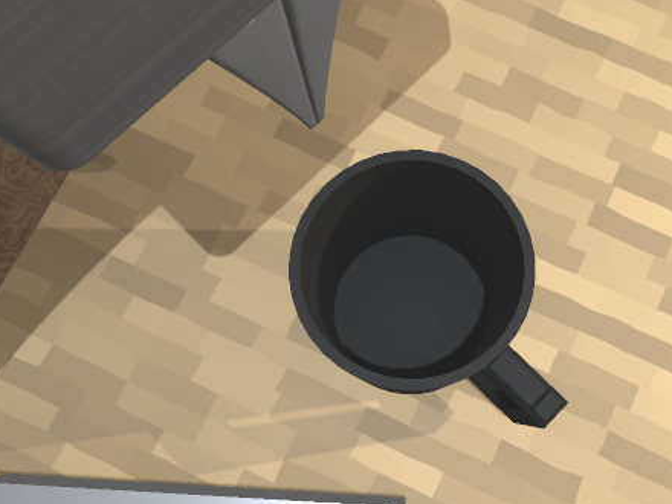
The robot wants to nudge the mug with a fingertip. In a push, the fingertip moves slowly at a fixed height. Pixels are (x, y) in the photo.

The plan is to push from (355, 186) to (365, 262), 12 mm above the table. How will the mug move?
It slides, and turns counterclockwise by about 15° (seen from above).

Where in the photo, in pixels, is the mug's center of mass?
(421, 306)

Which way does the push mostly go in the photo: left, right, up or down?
down
